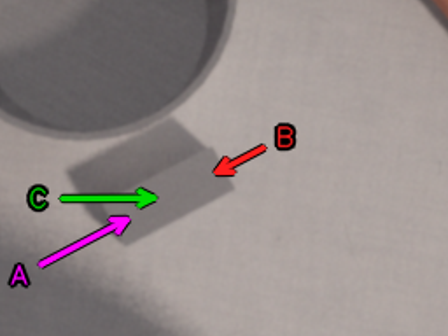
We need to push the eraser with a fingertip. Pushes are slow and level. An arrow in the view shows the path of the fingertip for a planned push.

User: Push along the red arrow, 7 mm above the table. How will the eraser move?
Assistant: It slides along with almost no turn.

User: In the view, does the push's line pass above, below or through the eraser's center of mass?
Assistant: Through it

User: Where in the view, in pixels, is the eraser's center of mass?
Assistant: (169, 197)

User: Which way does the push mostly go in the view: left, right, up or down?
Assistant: left

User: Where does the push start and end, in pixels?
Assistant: From (263, 148) to (217, 172)
